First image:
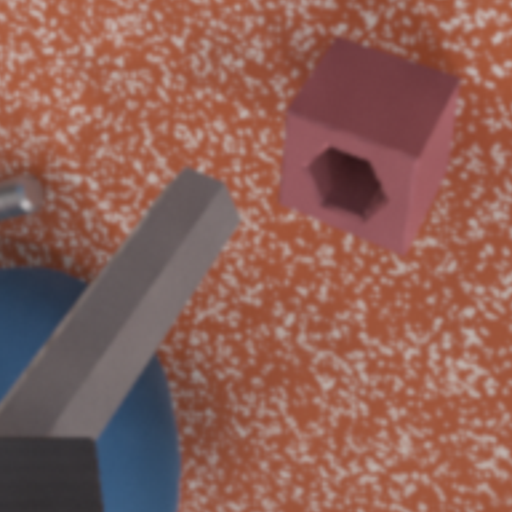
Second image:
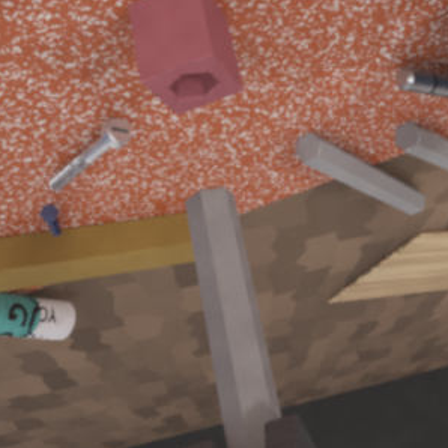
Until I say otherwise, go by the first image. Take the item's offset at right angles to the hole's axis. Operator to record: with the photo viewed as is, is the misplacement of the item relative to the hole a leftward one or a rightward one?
Leftward

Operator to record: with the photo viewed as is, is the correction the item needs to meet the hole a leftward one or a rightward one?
Rightward

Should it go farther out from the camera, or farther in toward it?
Farther out from the camera, 0.9 mm.

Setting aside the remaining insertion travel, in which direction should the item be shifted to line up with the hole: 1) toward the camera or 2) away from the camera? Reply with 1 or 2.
2
